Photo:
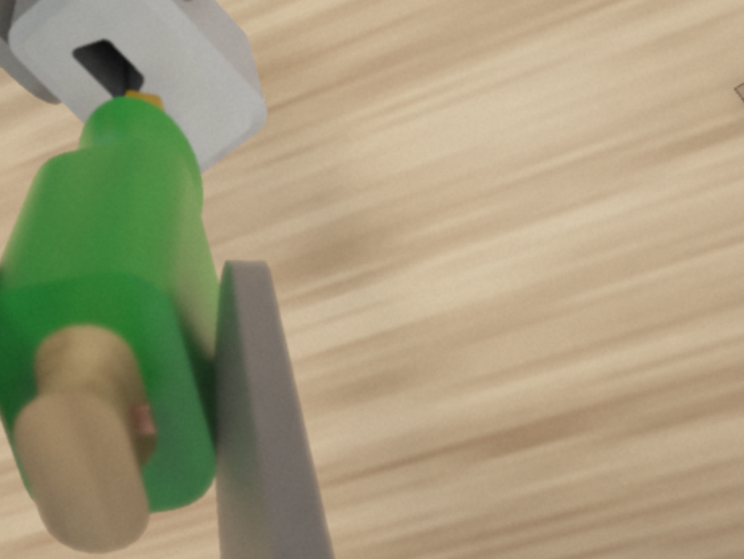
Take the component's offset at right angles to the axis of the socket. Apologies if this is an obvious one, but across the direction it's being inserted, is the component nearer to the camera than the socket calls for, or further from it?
further
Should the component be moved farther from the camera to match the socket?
No
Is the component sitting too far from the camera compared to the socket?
Yes
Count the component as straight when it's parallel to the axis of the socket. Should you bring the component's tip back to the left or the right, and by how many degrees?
The left, 6°
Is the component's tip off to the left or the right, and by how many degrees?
The right, 6°
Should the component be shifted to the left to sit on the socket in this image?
Yes
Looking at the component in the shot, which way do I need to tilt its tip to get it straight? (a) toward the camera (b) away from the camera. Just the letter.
a
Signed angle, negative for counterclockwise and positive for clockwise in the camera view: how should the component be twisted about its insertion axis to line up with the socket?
-26°
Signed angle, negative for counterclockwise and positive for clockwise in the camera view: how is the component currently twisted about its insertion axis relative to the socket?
26°
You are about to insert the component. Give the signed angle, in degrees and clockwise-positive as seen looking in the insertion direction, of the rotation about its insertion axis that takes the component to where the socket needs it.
-26°
